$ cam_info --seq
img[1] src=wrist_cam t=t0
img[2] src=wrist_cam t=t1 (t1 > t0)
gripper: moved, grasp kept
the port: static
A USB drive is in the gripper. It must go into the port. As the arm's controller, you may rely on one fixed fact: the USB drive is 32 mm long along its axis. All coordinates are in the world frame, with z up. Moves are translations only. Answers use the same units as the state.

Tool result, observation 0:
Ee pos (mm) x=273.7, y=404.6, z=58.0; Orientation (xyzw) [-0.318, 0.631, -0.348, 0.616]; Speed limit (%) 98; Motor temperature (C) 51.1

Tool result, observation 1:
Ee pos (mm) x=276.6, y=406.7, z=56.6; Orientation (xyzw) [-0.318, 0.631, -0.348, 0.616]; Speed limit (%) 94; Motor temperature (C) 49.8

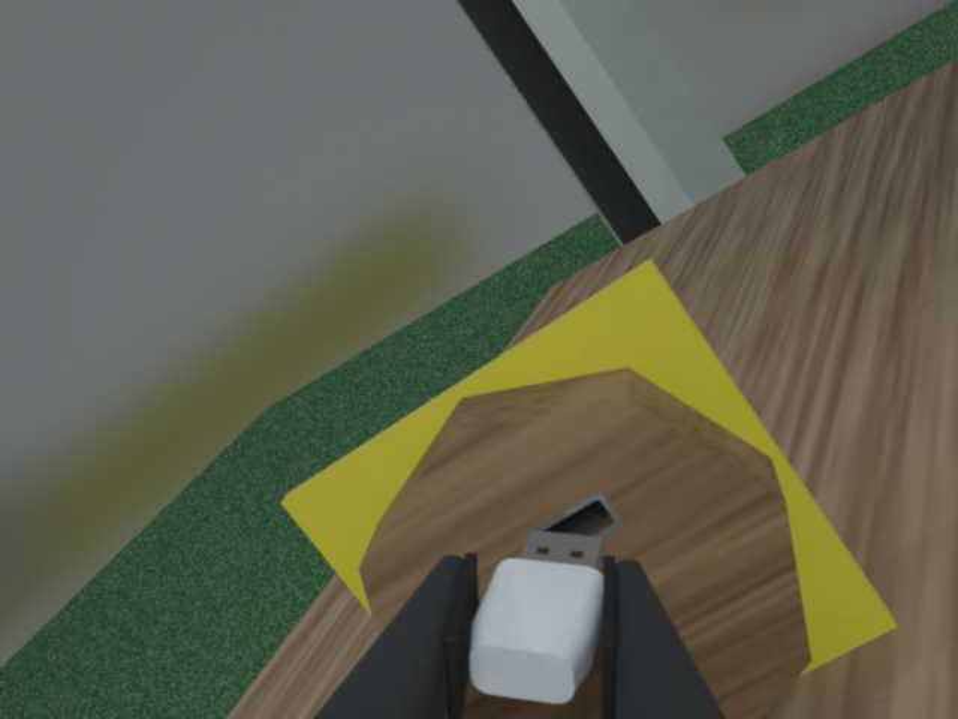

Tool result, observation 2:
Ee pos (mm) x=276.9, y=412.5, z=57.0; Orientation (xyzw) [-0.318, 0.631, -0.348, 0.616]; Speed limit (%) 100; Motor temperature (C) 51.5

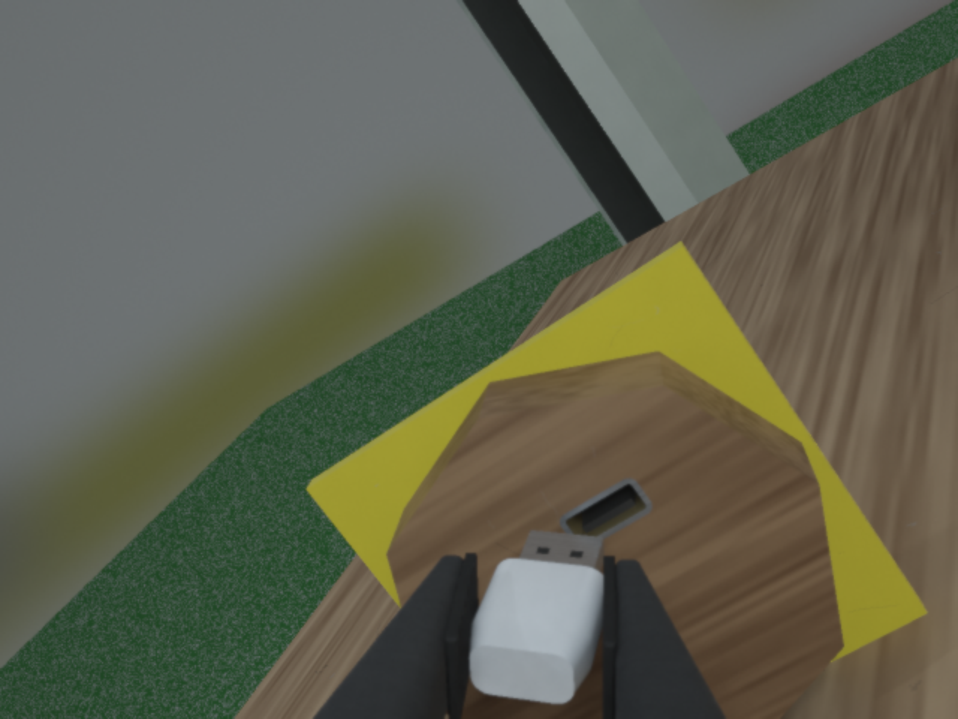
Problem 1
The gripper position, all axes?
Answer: x=276.9, y=412.5, z=57.0
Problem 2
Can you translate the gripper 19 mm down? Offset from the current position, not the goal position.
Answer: x=0.0, y=0.0, z=-19.0
